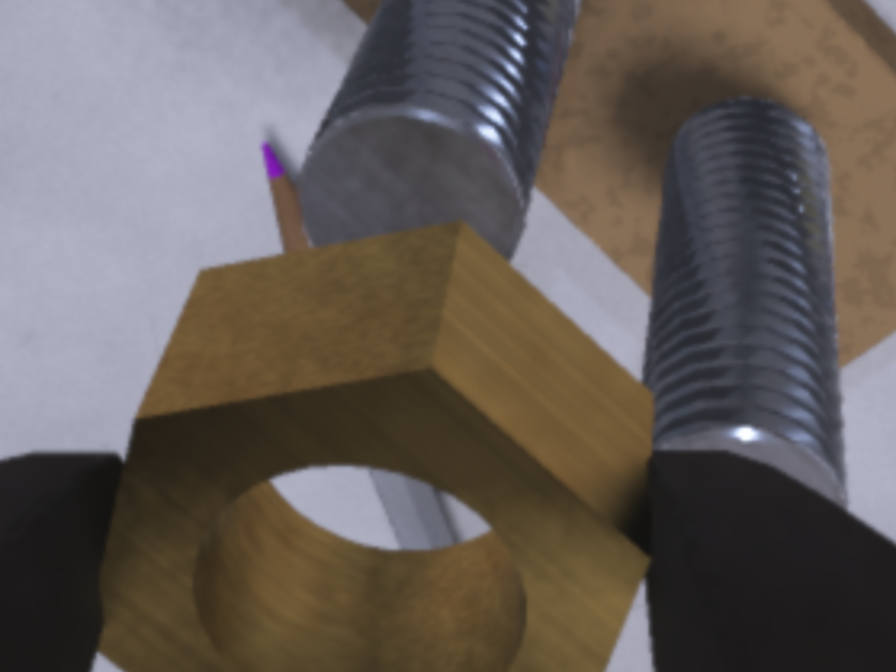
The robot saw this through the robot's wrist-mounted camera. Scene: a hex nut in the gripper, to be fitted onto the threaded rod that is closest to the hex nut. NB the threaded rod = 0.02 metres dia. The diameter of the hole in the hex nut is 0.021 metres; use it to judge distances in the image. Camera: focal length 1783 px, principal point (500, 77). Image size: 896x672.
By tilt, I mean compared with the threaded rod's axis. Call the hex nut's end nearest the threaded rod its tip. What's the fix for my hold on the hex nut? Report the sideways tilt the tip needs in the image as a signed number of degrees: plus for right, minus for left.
2.9°

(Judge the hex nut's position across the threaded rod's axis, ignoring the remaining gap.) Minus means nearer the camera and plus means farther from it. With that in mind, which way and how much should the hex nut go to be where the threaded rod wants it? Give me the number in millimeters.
-1.2 mm

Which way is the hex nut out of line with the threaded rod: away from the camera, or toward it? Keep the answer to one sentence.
It is out of line away from the camera.

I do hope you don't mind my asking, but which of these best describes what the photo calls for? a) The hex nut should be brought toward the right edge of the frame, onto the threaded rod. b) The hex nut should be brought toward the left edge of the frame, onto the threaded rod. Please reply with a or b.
b
